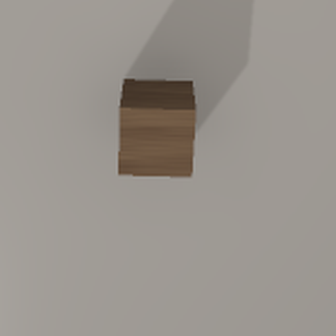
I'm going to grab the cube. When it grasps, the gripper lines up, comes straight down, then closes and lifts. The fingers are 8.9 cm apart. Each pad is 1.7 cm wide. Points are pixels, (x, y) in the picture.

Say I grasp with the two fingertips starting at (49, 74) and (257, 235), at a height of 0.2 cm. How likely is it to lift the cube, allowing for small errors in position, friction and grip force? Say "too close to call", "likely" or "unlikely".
unlikely
